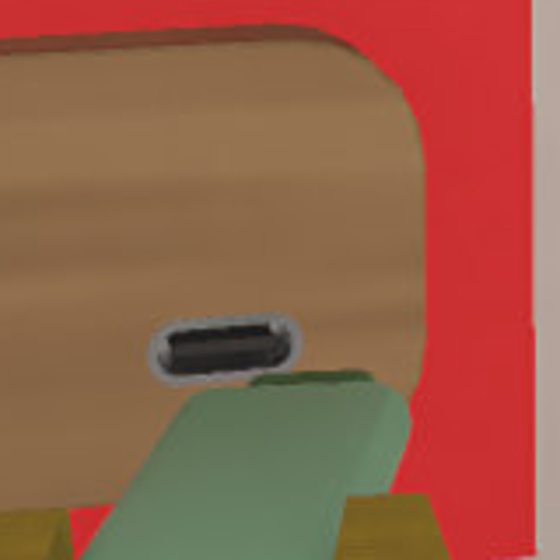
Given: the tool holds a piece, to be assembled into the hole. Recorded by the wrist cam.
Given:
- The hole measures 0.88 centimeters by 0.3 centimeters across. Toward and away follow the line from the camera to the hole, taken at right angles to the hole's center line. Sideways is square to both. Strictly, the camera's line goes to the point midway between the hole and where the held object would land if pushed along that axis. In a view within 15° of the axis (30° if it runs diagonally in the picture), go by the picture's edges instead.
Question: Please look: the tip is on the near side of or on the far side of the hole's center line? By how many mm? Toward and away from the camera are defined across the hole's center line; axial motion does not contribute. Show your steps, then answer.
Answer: Tip at (312, 390), hole at (225, 349)
Gap along the axis ≈ 9.3 mm
Pushed straight in, it lands at (291, 353)
Its miss has a component of 36.9 px to the far side
Scale that way ≈ 14.82 px/mm
Offset = 36.9 / 14.82 = 2.5 mm
Answer: far side, 2.5 mm
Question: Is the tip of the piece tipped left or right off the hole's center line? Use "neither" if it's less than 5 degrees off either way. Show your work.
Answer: Tip at (312, 390)
20 mm back along its center line: (257, 495)
If it were straight, that would be at (365, 484)
The difference has a component of 101.7 px left
At about 18.85 px/mm, that's 101.7 / 18.85 = 5.4 mm
Its tail end leans asin(5.4 / 20) = 16° that way, so its tip points right
Answer: right
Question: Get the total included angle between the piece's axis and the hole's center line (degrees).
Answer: 17 degrees
